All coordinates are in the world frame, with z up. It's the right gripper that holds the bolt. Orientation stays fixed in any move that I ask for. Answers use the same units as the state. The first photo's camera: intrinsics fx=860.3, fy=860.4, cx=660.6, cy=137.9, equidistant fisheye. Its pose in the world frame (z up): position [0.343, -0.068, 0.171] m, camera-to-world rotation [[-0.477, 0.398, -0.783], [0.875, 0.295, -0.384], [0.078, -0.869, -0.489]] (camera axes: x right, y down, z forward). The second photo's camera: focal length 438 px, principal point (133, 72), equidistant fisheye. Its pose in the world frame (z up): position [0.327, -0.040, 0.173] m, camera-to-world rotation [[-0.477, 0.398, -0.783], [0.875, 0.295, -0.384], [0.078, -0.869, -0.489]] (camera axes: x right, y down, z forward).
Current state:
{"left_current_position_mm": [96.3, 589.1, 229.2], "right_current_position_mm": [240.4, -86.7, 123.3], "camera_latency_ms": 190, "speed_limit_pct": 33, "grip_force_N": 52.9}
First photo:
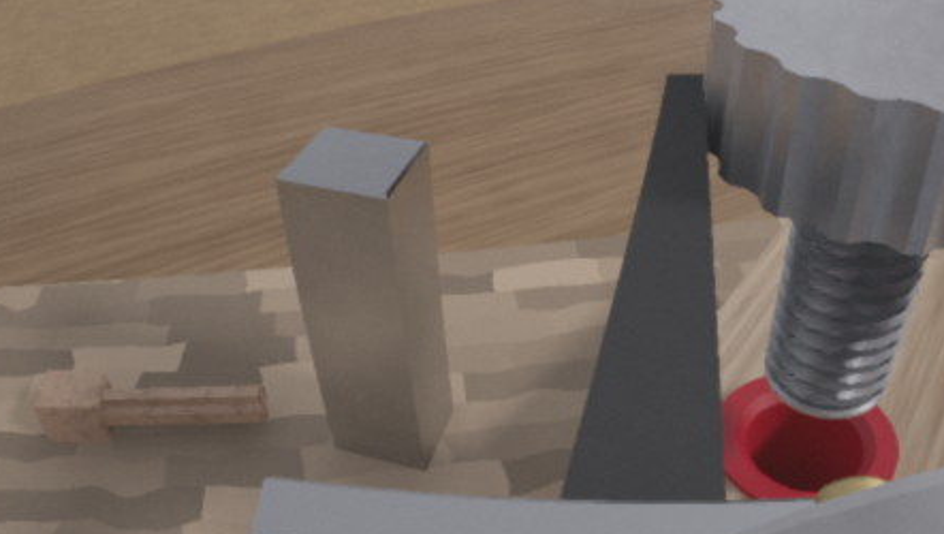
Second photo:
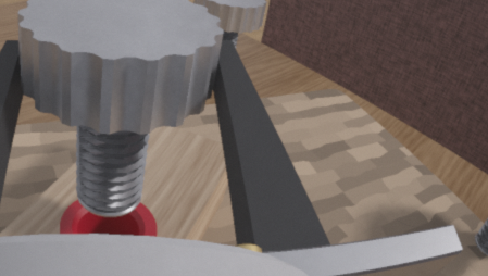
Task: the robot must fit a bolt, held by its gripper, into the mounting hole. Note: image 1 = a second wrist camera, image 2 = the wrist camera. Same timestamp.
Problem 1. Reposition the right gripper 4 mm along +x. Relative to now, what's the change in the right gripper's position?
[4.0, 0.0, 0.0]
